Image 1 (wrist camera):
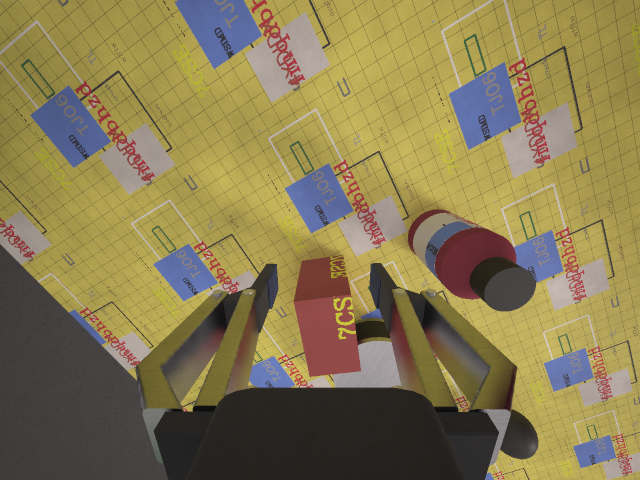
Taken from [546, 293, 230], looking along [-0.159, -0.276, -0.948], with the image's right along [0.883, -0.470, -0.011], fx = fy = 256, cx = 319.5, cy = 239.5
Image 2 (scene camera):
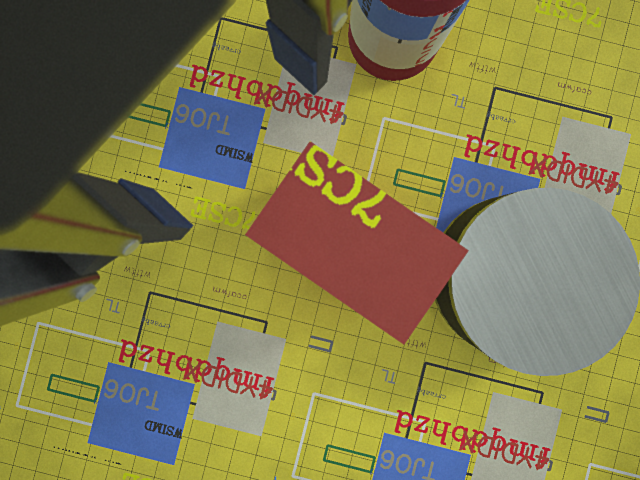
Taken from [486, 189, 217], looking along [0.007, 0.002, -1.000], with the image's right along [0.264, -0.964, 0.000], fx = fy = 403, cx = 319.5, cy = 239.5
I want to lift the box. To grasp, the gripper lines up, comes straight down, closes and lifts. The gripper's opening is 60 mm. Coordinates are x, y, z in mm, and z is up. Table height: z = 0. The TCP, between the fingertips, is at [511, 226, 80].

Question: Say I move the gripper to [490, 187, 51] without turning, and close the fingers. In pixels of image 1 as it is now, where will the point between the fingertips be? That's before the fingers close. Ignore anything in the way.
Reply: [323, 309]

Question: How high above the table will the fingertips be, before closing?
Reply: 51 mm

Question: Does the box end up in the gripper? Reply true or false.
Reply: true
